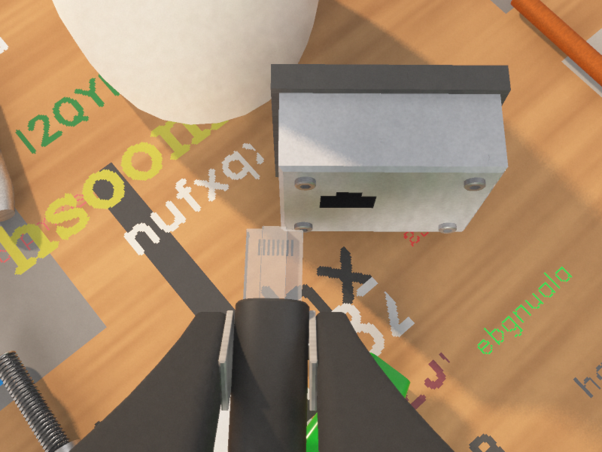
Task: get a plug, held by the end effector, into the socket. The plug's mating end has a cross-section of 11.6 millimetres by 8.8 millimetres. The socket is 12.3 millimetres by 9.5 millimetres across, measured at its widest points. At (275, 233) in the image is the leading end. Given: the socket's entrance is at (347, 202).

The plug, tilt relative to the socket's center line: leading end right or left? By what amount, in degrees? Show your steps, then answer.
Leading end at (275, 233)
30 mm back along its center line: (270, 380)
If it were straight, that would be at (273, 379)
The difference has a component of 4.1 px left
At about 5.11 px/mm, that's 4.1 / 5.11 = 0.8 mm
Its rear end leans asin(0.8 / 30) = 2° that way, so its leading end points right
=> right, 2°
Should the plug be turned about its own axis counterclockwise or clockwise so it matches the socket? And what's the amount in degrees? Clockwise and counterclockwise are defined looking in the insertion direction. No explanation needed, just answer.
clockwise, 1°
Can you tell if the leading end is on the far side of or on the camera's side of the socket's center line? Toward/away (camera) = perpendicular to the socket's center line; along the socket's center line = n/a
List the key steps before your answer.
Leading end at (275, 233), socket at (347, 202)
Gap along the axis ≈ 9.6 mm
Pushed straight in, it lands at (276, 190)
Its miss has a component of 12.2 px towards the camera
Scale that way ≈ 1.71 px/mm
Offset = 12.2 / 1.71 = 7.1 mm
=> camera's side
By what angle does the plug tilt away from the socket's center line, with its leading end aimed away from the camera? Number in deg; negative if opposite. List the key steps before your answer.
If it were straight, the plug would be seen about 71° from end-on
It's seen about 74° from end-on
Its rear end leans 74 - 71 = 3° away from the camera, so its leading end points towards the camera
=> -3
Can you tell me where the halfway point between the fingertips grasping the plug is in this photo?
(271, 333)
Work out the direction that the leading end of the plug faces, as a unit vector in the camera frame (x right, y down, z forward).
[0.03, -0.96, 0.29]
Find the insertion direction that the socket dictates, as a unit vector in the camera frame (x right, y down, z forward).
[0.00, -0.94, 0.34]
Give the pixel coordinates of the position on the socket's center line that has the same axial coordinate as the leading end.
(348, 243)
